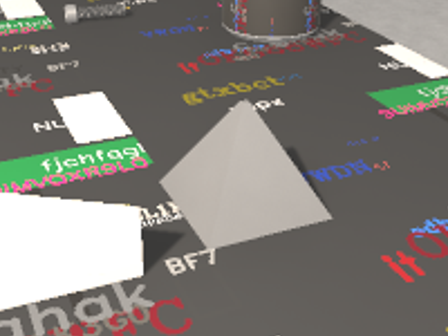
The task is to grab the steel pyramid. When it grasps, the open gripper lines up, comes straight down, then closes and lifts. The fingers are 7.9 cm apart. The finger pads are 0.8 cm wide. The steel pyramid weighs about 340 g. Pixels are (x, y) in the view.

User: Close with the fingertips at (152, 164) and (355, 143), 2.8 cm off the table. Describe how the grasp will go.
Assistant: It slips out as the fingers close.
